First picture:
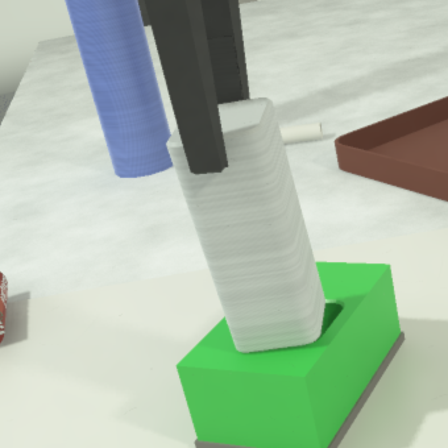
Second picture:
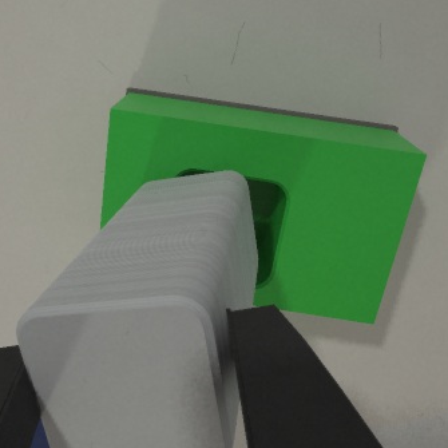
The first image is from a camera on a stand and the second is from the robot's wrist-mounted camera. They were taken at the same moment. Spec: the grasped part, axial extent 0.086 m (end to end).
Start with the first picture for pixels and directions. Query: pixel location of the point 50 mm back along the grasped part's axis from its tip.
(248, 213)
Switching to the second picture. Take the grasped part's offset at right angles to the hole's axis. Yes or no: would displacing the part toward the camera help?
No
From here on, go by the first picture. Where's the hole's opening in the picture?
(292, 320)
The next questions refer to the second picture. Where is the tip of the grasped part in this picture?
(198, 228)
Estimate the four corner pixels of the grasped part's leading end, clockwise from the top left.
(139, 185), (242, 171), (256, 271), (158, 280)
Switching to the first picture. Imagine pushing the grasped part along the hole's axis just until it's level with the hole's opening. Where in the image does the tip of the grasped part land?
(283, 329)
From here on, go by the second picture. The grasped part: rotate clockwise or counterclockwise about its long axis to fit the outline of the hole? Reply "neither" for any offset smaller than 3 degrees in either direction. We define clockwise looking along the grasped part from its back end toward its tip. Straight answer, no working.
Clockwise
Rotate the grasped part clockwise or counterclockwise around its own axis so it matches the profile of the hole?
Clockwise
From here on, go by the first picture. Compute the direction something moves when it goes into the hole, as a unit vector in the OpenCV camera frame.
[0.14, 0.89, 0.43]
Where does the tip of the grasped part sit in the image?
(282, 325)
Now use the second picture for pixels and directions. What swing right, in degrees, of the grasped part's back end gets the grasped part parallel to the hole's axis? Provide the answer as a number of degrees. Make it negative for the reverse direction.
6
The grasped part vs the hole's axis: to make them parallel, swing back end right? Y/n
Yes
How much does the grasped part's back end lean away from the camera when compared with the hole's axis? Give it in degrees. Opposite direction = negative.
-1
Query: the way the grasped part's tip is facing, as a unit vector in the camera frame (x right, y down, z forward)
[0.19, -0.38, 0.91]
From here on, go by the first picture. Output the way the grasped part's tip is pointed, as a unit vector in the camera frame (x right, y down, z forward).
[0.18, 0.84, 0.51]
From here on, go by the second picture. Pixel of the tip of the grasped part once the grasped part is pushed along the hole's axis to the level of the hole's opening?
(198, 226)
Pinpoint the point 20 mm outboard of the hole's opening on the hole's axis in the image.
(223, 257)
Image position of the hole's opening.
(223, 231)
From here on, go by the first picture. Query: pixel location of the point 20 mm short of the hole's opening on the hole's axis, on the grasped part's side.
(283, 275)
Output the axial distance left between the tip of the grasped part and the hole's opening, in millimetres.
2.0 mm
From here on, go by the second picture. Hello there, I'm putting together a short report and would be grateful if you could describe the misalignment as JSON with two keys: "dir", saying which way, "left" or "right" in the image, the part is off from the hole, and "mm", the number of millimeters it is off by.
{"dir": "left", "mm": 7.6}
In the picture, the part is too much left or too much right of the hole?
Too much left
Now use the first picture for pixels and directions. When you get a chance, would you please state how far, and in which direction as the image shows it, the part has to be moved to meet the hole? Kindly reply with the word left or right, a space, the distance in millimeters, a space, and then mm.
right 4.3 mm
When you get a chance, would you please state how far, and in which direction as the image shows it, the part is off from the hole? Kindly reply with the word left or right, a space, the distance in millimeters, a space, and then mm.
left 4.3 mm
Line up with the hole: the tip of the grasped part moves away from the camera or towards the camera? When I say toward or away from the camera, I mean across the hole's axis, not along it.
Away
